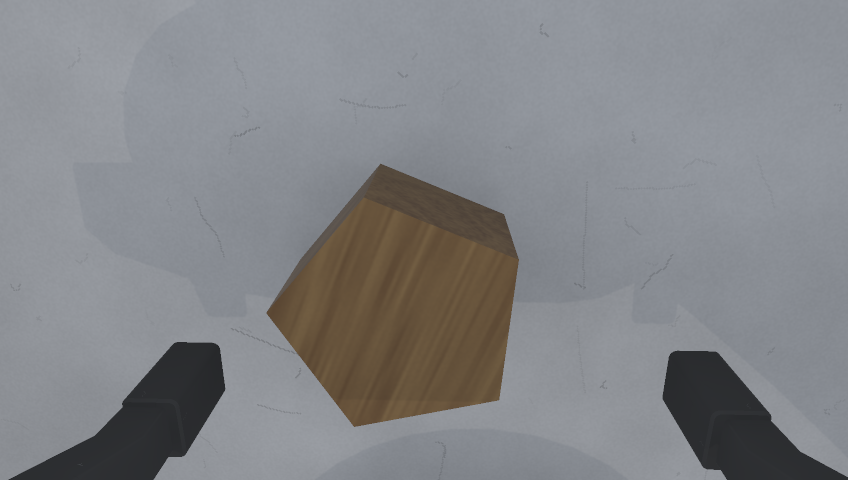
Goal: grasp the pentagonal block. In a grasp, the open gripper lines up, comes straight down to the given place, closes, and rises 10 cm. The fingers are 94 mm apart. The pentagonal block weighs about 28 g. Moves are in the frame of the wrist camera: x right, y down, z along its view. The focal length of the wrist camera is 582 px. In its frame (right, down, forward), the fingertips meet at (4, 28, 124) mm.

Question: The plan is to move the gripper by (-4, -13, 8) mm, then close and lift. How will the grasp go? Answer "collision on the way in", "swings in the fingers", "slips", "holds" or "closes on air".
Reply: holds

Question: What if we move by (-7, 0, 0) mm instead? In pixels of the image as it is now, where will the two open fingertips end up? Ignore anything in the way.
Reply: (189, 367) and (630, 376)
